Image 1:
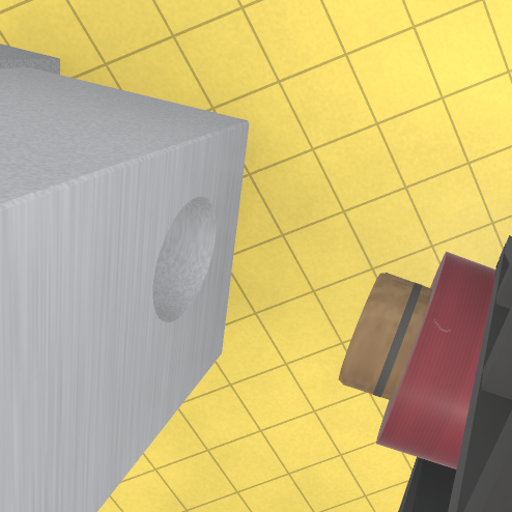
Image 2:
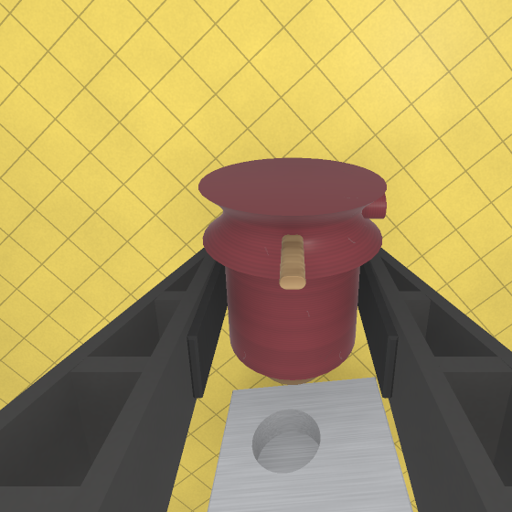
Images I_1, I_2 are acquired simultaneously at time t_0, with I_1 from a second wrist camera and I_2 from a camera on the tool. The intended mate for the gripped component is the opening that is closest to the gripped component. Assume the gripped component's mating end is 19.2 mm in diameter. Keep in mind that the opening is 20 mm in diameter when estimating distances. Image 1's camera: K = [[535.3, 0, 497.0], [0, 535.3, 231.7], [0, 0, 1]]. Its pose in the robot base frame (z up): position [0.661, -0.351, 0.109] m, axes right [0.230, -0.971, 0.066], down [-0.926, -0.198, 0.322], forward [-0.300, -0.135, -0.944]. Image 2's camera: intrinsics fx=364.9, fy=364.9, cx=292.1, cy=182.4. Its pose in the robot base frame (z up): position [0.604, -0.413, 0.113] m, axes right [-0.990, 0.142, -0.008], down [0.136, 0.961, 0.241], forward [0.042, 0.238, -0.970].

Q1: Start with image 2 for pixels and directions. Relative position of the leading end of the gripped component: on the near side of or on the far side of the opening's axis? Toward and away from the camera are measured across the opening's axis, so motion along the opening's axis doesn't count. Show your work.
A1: Image 2: leading end at (292, 356), opening at (286, 438)
Image 1: leading end at (360, 325), opening at (187, 258)
Let g be the gap along the axis, d the offset away from image 2's camera, and s the offset to the right in image 2
s ≈ 5.0 mm
In image 2 it looks 17.4 mm out along the axis: 0.67 g + 0.75 d - 0.02 s = 17.4
In image 1 it looks 26.8 mm out along the axis: 0.94 g + 0.29 d + 0.2 s = 26.8
Solving: g = 28.0 mm, d = -1.6 mm
=> near side

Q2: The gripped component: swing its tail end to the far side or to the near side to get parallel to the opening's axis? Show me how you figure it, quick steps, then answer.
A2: Leading end at (292, 356)
50 mm back along its center line: (292, 180)
If it were straight, that would be at (267, 177)
The difference has a component of 4.1 px to the near side
At about 1.0 px/mm, that's 4.1 / 1.0 = 4.1 mm
Its tail end leans asin(4.1 / 50) = 5° that way, so its leading end points to the far side
=> far side

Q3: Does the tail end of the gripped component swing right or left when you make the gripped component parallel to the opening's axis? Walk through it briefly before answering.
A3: Leading end at (292, 356)
50 mm back along its center line: (292, 180)
If it were straight, that would be at (267, 177)
The difference has a component of 23.1 px right
At about 4.29 px/mm, that's 23.1 / 4.29 = 5.4 mm
Its tail end leans asin(5.4 / 50) = 6° that way, so its leading end points left
=> left
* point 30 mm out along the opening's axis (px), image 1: (379, 297)
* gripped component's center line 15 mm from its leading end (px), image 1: (446, 354)
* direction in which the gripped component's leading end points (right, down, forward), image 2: [0.00, 0.95, 0.31]
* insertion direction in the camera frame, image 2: [0.12, 0.96, 0.24]
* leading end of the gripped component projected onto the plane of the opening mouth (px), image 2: (303, 439)
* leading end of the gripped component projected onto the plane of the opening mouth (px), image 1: (182, 290)
